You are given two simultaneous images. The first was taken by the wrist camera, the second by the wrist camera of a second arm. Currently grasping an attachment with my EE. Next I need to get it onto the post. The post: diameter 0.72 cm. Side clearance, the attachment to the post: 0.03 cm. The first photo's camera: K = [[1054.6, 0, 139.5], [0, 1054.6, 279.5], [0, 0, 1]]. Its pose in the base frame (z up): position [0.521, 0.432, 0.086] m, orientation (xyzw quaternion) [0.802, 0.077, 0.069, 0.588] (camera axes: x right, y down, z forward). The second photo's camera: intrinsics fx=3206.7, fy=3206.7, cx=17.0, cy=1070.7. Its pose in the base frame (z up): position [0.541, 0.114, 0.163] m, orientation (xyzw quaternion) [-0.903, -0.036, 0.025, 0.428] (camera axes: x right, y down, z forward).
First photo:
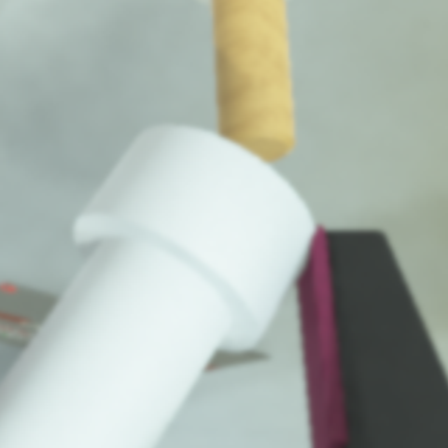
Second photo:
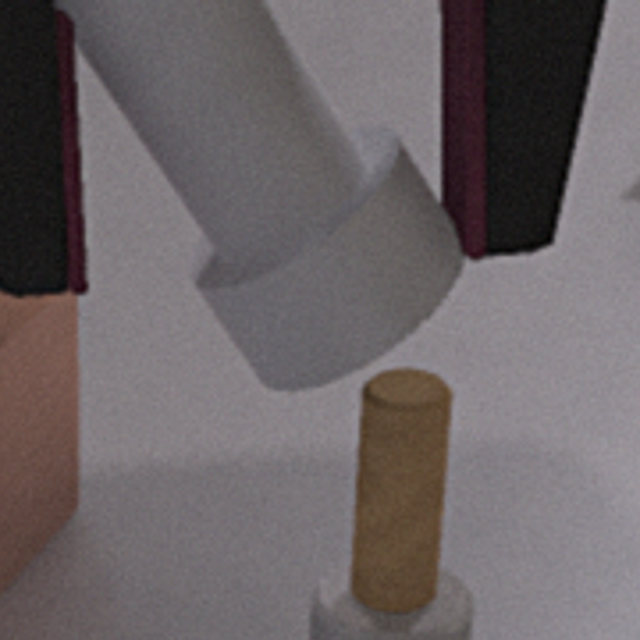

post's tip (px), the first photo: (256,151)
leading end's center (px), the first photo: (224,196)
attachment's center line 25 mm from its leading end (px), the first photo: (72,422)
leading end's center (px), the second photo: (361,312)
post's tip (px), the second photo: (407,386)
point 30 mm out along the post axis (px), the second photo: (433,11)
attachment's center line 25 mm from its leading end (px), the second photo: (190,51)
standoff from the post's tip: 5.4 mm
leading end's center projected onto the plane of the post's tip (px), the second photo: (358,375)
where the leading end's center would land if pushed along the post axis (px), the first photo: (221,141)
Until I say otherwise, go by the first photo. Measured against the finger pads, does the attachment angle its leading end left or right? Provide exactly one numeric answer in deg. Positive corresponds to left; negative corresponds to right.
-32
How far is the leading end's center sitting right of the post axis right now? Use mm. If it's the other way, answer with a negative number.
-3.2
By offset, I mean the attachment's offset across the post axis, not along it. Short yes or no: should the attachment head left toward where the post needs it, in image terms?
No
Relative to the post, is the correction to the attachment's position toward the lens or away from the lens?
Away from the lens
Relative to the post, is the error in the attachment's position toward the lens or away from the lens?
Toward the lens
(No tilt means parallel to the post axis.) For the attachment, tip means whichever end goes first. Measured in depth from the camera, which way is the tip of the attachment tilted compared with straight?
Away from the camera
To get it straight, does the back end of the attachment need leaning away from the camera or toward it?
Away from the camera
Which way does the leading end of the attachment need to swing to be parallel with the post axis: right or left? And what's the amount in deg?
left, 32 degrees
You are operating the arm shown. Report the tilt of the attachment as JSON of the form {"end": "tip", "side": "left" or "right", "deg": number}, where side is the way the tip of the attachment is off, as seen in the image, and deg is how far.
{"end": "tip", "side": "right", "deg": 32}
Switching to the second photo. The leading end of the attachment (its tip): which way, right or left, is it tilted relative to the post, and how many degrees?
Right, 34°
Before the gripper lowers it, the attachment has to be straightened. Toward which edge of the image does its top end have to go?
Right
